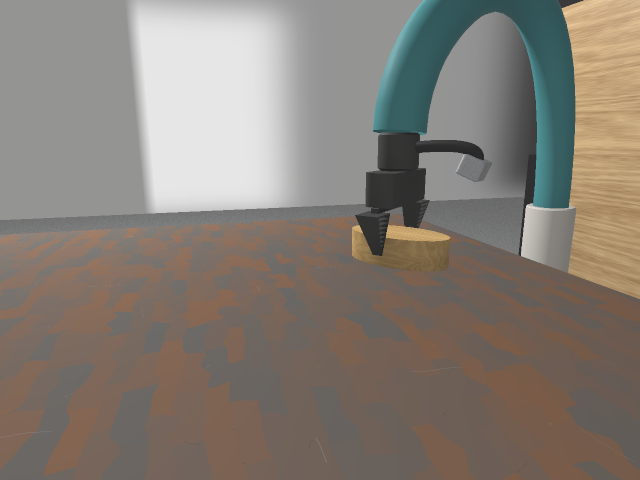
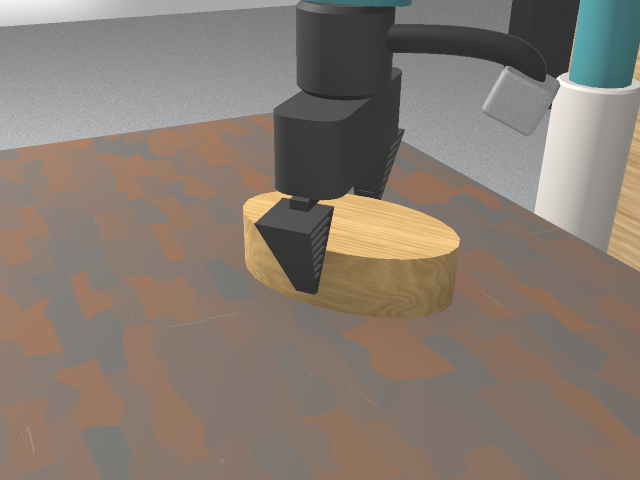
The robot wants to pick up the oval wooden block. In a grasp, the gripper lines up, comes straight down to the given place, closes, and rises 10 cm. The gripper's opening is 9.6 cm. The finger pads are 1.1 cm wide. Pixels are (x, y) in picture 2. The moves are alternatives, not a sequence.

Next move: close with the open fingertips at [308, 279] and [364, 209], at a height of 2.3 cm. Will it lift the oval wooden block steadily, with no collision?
Yes.

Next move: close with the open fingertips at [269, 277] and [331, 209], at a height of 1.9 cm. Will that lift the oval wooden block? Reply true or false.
true

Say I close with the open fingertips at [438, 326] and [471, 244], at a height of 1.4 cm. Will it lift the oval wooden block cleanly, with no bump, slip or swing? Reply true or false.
false

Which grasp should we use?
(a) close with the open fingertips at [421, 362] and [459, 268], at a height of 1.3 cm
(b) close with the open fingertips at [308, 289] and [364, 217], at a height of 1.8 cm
(b)

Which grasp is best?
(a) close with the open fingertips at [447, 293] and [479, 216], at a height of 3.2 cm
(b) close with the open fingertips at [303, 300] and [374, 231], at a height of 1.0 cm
(b)

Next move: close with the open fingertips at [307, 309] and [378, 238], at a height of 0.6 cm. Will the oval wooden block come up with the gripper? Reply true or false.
true

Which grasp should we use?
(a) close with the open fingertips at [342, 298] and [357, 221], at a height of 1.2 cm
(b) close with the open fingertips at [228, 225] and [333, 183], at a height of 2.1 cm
(a)
